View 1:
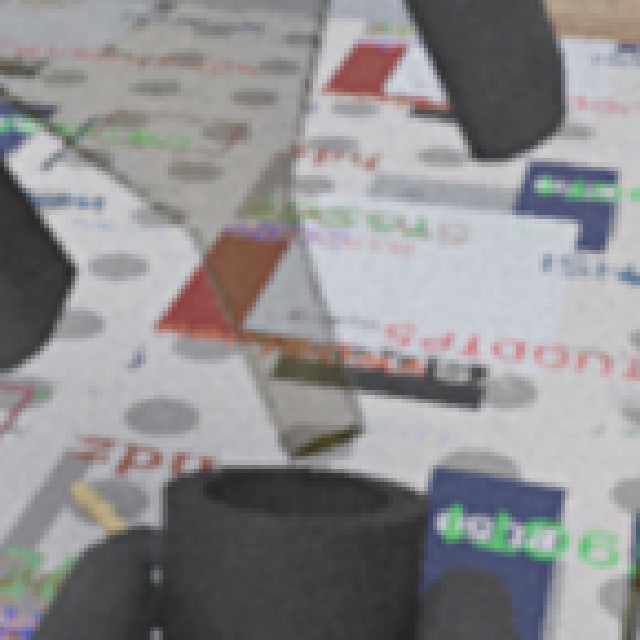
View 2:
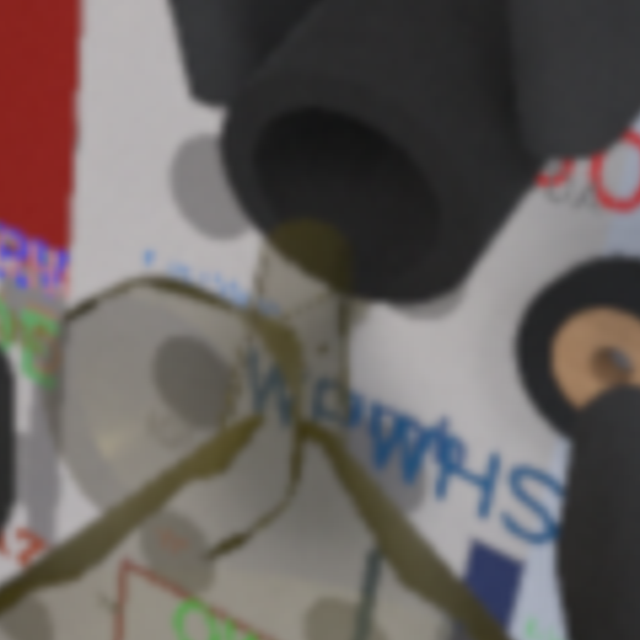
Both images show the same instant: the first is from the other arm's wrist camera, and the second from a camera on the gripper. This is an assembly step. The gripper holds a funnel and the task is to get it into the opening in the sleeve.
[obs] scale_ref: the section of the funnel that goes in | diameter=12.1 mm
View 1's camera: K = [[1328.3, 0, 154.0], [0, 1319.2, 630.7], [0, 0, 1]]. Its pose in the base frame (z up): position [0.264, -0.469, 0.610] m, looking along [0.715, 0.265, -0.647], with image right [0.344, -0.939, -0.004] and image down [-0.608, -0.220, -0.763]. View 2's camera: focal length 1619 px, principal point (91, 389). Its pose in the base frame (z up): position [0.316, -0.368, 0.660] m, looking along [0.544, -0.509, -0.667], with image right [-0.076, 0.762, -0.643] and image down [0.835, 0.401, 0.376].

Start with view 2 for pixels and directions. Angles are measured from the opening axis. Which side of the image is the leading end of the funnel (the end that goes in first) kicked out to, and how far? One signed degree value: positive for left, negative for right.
21°
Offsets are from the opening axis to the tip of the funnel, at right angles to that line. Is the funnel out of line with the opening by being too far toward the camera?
No
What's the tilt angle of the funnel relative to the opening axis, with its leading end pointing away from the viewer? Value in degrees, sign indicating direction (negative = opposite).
+14
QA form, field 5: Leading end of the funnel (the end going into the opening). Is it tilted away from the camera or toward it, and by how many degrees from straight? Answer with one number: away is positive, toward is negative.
14°
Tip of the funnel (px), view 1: (327, 445)
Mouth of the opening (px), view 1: (295, 492)
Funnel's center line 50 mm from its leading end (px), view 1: (164, 13)
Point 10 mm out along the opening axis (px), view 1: (302, 405)
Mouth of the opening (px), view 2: (345, 194)
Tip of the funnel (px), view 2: (306, 254)
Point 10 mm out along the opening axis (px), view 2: (295, 255)
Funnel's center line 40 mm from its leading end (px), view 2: (267, 562)
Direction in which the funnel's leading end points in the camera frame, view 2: [0.17, -0.74, 0.66]
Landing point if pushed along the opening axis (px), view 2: (328, 226)
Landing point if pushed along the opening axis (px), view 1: (324, 485)
